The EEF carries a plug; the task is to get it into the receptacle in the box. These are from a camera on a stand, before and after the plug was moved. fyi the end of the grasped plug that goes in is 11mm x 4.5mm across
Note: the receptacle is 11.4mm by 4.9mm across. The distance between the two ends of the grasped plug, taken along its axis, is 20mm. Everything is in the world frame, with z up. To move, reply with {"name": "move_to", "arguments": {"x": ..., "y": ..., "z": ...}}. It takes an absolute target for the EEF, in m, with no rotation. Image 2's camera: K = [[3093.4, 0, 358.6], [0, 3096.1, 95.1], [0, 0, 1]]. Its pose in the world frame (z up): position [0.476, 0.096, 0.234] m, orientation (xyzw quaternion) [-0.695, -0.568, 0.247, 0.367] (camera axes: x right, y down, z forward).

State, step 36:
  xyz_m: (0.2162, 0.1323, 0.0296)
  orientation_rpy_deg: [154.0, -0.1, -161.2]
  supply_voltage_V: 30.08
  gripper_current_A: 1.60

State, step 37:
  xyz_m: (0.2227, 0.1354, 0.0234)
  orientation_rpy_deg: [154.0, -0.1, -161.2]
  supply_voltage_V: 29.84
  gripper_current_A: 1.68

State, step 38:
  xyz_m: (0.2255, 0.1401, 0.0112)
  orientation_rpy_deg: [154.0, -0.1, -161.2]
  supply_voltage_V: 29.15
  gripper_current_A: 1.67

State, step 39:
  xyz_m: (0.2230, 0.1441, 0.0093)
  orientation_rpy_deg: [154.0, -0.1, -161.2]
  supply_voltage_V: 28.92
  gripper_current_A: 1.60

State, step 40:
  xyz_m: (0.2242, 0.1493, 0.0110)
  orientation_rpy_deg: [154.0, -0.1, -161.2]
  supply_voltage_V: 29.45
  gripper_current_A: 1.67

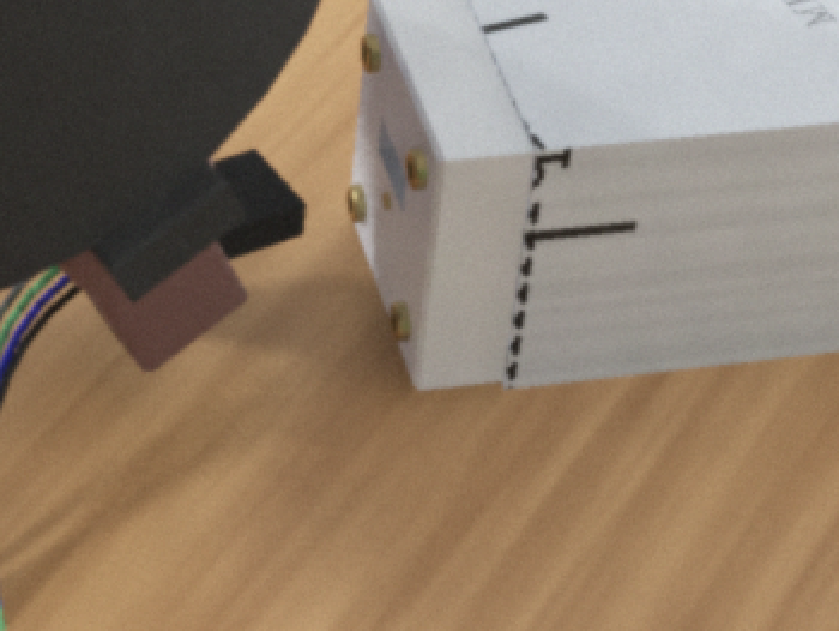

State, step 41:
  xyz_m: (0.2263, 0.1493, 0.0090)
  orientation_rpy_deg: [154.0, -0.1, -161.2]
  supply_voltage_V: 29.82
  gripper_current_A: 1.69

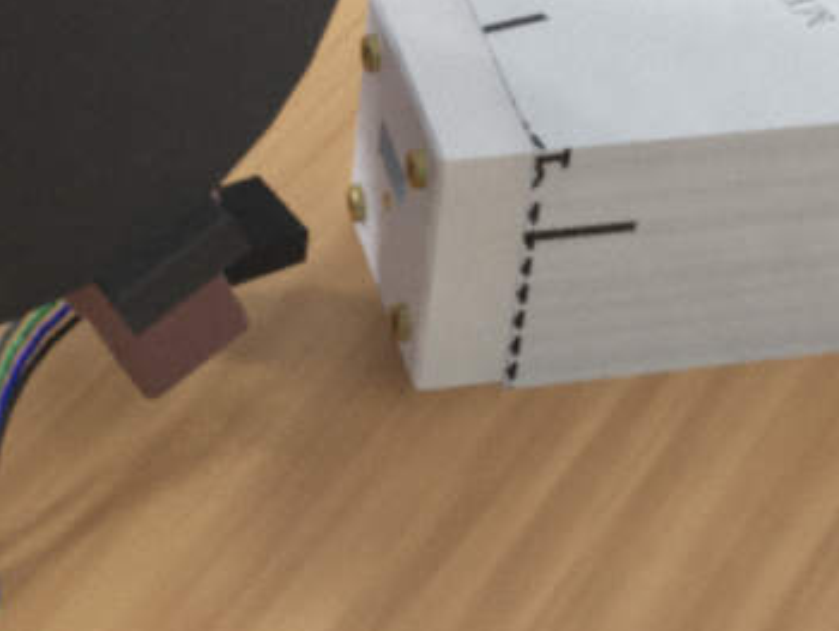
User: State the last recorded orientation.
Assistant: [154.0, -0.1, -161.2]

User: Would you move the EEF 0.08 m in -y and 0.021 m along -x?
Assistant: {"name": "move_to", "arguments": {"x": 0.2053, "y": 0.0693, "z": 0.0090}}

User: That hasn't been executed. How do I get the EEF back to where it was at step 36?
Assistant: {"name": "move_to", "arguments": {"x": 0.2162, "y": 0.1323, "z": 0.0296}}

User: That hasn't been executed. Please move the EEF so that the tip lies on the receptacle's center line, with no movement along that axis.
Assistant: {"name": "move_to", "arguments": {"x": 0.2268, "y": 0.1493, "z": 0.0156}}
